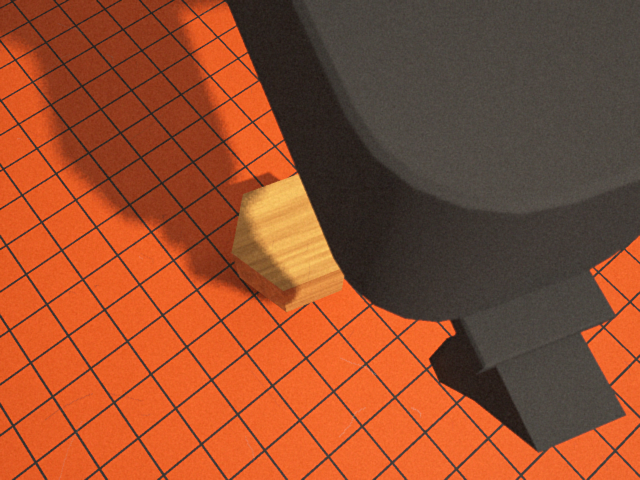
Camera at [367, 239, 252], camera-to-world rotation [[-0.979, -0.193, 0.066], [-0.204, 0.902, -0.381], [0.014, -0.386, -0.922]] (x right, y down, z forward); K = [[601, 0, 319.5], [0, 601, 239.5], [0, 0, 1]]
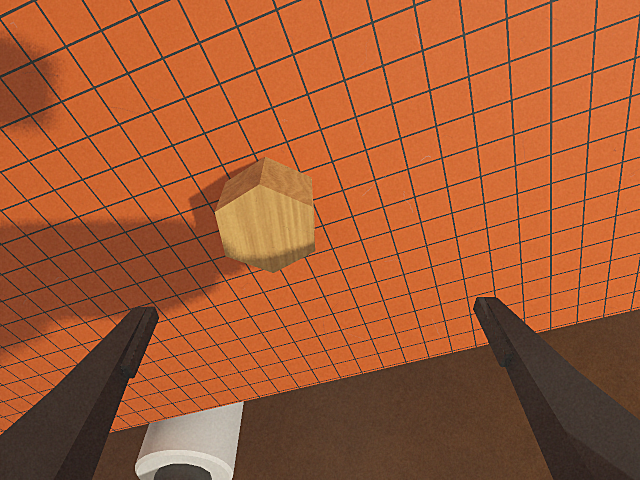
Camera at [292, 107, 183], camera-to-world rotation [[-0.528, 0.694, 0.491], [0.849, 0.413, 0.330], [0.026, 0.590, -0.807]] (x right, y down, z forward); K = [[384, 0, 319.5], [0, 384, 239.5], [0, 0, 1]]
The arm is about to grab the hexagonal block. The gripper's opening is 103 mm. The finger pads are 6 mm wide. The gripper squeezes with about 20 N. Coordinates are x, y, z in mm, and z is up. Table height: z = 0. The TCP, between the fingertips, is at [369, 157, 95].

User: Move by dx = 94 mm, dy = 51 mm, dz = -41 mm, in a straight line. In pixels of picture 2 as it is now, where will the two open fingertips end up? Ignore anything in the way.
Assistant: [216, 387] and [395, 382]

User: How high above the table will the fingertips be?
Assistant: 53 mm

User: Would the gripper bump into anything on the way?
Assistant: No

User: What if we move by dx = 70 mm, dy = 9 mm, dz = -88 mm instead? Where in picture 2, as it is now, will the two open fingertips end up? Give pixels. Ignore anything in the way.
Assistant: [181, 278] and [351, 273]

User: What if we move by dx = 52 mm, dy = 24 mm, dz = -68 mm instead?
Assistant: [209, 292] and [394, 287]

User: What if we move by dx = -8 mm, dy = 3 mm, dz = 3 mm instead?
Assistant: [172, 308] and [502, 299]

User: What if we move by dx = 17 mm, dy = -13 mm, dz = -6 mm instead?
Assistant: [110, 314] and [405, 306]
